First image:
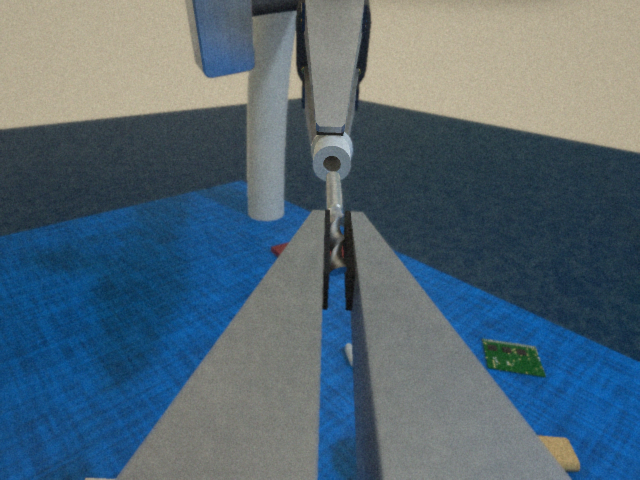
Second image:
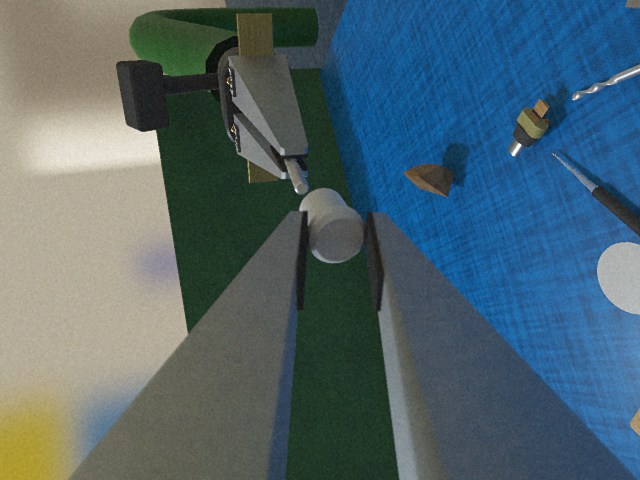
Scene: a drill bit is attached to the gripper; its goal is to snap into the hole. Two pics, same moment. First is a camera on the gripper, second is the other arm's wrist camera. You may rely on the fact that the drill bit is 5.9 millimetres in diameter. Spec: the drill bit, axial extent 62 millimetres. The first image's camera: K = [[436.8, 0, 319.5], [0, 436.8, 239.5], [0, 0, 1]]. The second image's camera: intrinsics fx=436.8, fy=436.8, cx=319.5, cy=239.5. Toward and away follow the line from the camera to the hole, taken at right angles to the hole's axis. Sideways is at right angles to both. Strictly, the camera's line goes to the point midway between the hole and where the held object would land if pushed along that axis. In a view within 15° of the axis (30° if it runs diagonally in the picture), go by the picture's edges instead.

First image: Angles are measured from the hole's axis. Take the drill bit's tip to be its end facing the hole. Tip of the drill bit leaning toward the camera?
Yes
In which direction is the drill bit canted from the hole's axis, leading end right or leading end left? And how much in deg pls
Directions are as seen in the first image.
1° left
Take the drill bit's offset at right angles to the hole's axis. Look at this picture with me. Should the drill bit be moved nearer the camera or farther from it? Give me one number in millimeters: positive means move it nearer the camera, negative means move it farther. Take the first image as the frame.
-2.8 mm
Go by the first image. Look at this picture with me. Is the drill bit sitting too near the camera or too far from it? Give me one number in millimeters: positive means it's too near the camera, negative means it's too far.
+2.8 mm
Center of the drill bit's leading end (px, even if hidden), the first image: x=332, y=177
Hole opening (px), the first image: x=331, y=164
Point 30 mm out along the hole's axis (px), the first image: x=331, y=191
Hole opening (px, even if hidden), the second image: x=321, y=209
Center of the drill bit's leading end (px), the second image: x=302, y=188
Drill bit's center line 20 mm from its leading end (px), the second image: x=295, y=172
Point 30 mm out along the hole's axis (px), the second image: x=304, y=179
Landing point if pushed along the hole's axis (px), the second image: x=314, y=210
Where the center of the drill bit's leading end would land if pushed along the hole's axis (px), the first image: x=332, y=158
